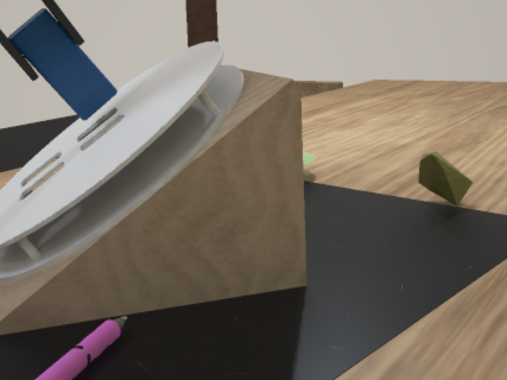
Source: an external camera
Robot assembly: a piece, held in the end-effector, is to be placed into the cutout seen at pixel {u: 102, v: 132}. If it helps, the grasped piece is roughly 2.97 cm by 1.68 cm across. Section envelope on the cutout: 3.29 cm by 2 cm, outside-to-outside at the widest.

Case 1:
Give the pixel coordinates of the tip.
(99, 104)
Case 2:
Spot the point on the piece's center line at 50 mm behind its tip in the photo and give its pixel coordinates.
(48, 47)
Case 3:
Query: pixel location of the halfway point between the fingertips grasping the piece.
(54, 55)
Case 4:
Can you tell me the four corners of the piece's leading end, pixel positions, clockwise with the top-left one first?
(81, 115), (112, 88), (117, 92), (85, 121)
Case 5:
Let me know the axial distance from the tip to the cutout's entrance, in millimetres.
9.6 mm
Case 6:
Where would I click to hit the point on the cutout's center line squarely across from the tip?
(92, 120)
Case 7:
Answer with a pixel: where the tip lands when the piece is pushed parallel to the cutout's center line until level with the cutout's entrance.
(108, 115)
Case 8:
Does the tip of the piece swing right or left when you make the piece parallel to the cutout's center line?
left
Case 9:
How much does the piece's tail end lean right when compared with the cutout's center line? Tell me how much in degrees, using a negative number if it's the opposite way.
-2.9
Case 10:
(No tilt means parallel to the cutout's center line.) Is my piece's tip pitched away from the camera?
Yes.
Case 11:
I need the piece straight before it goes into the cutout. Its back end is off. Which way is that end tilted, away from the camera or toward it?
Toward the camera.
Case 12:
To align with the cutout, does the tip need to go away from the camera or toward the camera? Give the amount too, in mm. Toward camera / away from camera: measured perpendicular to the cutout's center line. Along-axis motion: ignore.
Can't tell exactly from this view: somewhere between 39.0 mm toward and 22.0 mm toward. A closer look or another angle would help.
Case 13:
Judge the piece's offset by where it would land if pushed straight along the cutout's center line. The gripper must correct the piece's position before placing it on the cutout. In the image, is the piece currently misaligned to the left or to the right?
To the right
